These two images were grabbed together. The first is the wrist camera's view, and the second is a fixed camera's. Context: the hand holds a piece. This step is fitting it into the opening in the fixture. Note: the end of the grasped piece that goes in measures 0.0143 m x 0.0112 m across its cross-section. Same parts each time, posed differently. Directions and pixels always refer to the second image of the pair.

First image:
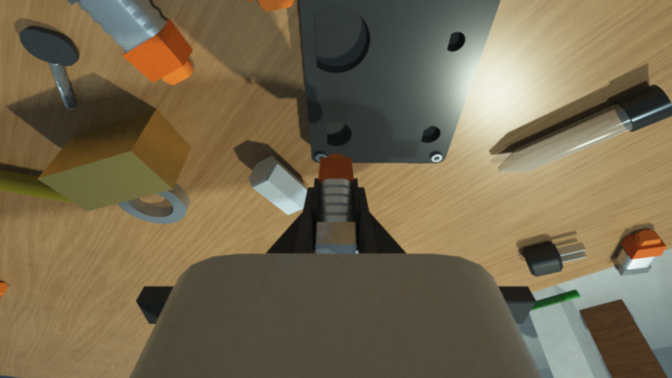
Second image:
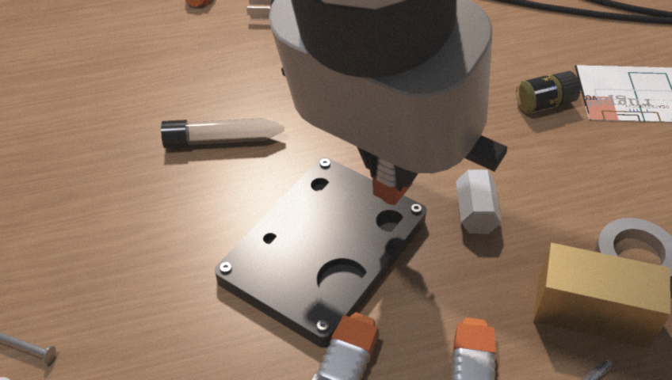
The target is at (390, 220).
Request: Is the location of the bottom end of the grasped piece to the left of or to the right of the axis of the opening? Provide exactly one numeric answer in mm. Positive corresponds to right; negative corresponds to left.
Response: 0
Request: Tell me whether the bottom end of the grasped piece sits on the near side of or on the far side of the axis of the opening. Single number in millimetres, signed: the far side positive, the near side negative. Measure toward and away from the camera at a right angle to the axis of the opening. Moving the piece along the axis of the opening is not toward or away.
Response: 0
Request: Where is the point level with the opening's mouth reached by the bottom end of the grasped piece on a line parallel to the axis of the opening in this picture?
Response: (390, 220)

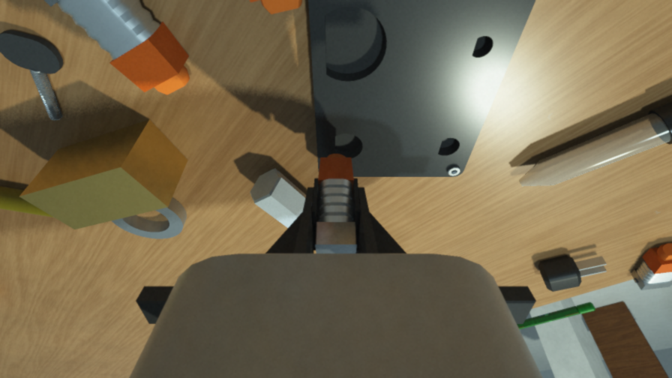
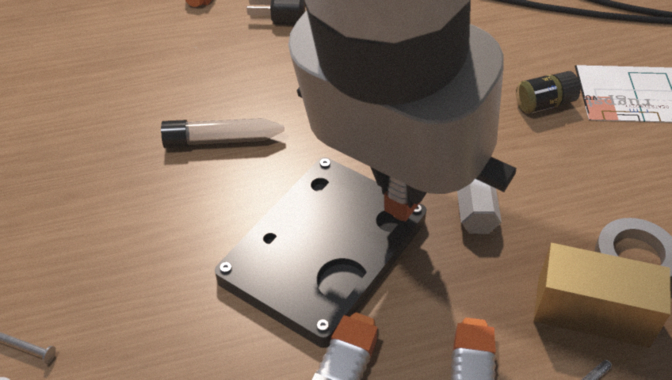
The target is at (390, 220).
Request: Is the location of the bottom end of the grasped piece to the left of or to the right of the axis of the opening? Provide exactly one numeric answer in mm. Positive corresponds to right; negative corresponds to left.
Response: 6
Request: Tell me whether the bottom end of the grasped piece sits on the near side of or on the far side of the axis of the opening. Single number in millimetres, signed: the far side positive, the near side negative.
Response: 2
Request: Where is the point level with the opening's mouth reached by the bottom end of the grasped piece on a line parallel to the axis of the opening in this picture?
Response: (401, 218)

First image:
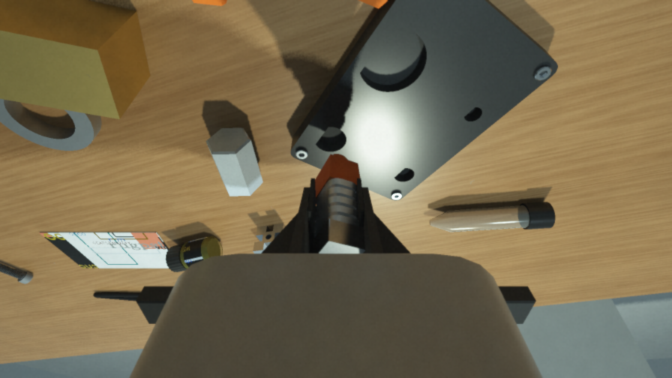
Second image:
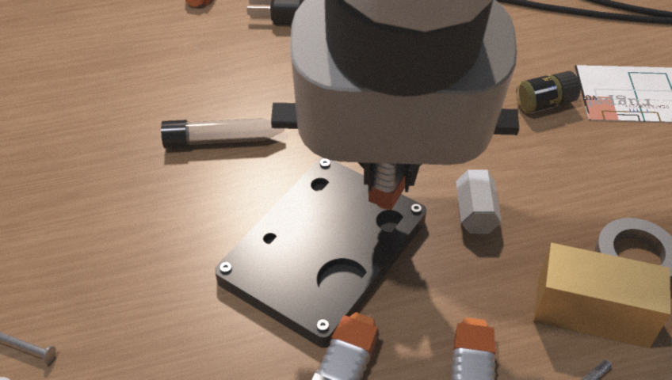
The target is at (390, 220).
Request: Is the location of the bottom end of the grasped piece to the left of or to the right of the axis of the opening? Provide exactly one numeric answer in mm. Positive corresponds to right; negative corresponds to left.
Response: -3
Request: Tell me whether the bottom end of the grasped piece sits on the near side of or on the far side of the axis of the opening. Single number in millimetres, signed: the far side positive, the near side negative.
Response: 2
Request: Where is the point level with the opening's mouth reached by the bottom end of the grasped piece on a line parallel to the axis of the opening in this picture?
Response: (385, 217)

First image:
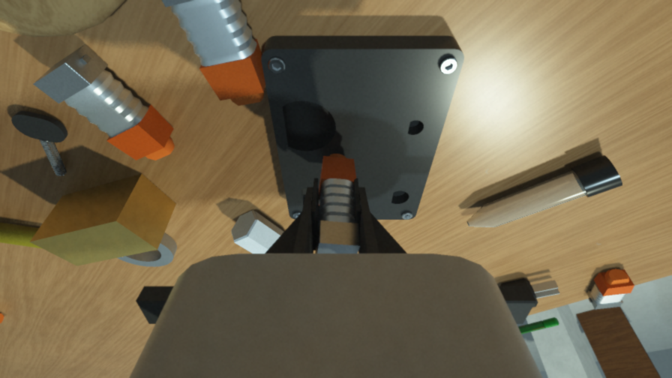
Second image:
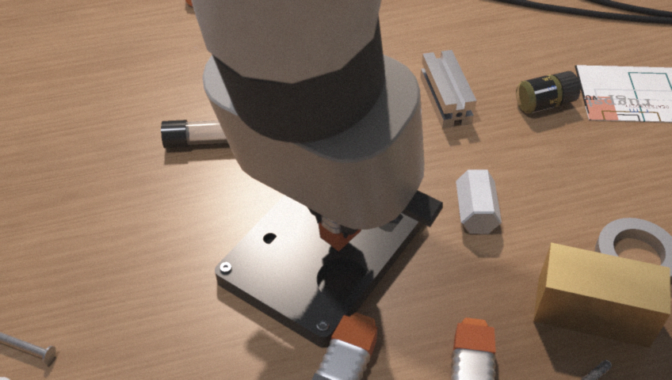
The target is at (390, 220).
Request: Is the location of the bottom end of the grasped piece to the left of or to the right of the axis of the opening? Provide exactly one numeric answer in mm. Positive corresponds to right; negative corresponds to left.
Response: -26
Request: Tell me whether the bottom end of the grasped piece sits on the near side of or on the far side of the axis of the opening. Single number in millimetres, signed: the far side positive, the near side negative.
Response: -18
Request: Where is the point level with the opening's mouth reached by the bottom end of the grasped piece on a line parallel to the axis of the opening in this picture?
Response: (340, 244)

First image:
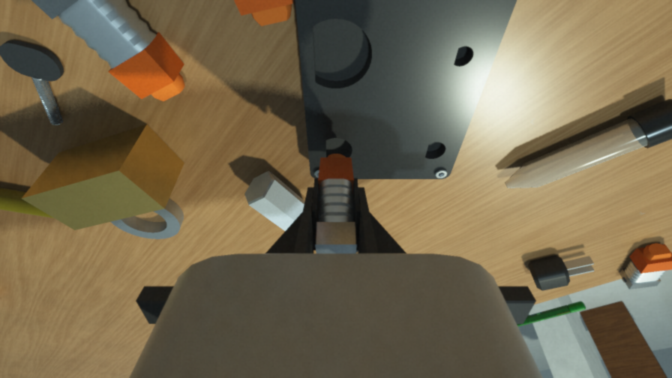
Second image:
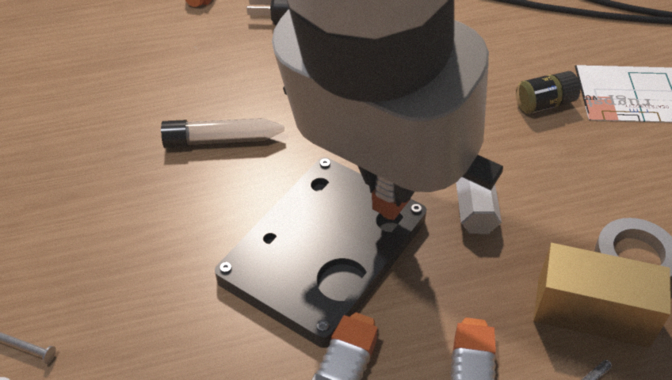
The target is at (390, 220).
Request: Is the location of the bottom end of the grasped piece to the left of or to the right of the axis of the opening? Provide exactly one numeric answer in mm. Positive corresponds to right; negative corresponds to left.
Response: 0
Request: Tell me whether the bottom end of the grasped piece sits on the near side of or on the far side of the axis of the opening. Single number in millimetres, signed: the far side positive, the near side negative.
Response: 0
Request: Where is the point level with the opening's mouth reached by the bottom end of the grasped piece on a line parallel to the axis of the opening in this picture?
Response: (390, 220)

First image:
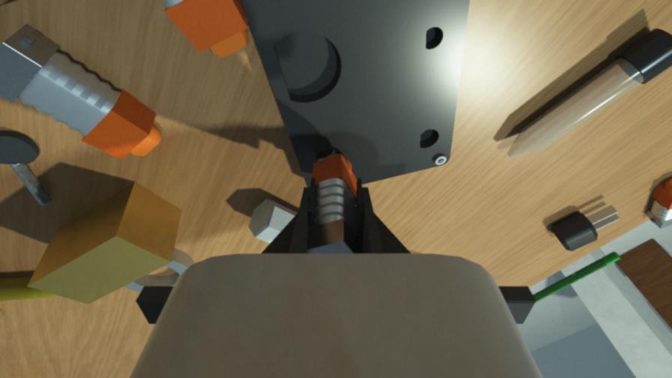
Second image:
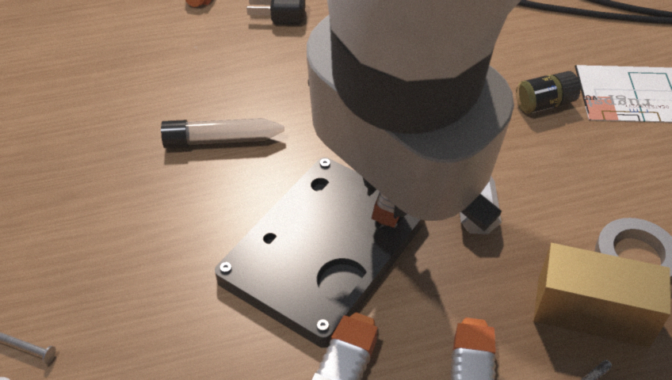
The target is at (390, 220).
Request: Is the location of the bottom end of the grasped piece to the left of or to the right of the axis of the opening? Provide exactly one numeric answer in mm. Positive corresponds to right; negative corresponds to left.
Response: -3
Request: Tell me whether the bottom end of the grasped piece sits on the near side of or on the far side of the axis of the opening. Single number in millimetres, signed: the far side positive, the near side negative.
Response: 2
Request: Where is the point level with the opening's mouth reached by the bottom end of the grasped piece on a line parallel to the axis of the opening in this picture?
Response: (385, 217)
